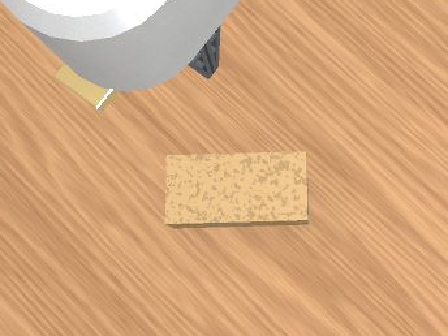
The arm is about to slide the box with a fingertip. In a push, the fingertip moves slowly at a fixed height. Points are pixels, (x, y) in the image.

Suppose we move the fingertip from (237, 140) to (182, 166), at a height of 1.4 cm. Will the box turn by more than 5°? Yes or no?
Yes
